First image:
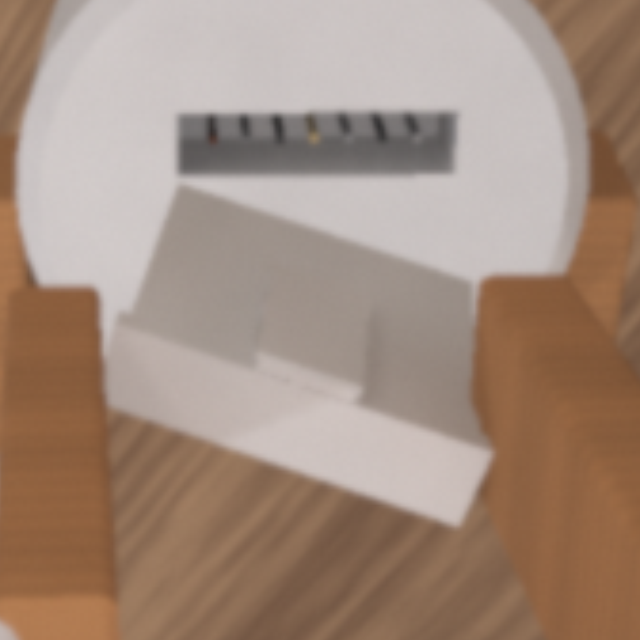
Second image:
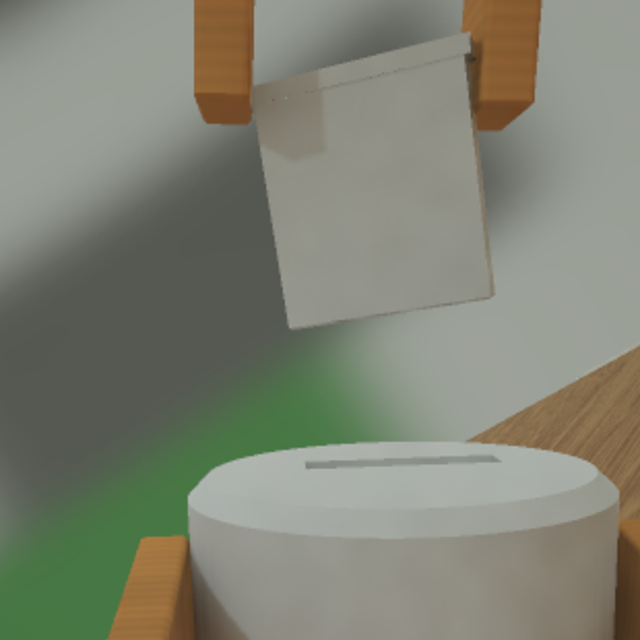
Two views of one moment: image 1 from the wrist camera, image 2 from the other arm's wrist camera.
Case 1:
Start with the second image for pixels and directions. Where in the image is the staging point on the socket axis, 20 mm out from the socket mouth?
(399, 300)
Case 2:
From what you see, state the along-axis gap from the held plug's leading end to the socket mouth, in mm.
18.5 mm
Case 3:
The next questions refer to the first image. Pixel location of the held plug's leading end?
(312, 260)
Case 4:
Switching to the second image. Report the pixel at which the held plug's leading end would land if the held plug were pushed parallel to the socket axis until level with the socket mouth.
(392, 466)
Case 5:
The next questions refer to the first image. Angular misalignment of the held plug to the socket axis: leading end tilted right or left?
right
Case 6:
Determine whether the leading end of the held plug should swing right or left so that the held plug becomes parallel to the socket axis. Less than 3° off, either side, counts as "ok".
left
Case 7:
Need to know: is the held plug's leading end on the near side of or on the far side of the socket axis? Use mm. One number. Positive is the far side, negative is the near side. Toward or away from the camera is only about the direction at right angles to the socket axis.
3.2
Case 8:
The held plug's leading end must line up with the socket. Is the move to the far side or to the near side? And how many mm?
near side, 3.2 mm
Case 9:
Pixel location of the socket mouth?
(315, 144)
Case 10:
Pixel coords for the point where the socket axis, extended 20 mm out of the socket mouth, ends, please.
(335, 224)
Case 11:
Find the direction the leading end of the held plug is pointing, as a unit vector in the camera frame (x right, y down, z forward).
[0.19, -0.41, 0.89]
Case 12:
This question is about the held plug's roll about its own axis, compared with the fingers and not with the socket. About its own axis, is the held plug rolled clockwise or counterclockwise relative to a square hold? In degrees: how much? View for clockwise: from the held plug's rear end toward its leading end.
clockwise, 17°
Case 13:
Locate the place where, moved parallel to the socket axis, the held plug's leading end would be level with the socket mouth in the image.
(297, 182)
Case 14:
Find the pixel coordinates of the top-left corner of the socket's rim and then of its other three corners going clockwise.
(177, 113), (458, 111), (454, 174), (177, 176)
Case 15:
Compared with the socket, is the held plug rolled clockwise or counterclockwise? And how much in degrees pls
clockwise, 18°
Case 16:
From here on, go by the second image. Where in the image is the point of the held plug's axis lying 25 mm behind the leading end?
(360, 91)
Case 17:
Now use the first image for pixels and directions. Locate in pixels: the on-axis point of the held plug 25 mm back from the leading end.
(290, 406)
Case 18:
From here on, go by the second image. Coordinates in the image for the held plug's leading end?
(390, 313)
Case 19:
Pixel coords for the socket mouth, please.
(400, 461)
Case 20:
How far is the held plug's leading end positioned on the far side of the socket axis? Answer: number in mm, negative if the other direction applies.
-3.8
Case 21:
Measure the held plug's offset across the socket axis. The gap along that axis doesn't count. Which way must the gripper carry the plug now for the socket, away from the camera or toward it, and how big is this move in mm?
Away from the camera, 3.8 mm.
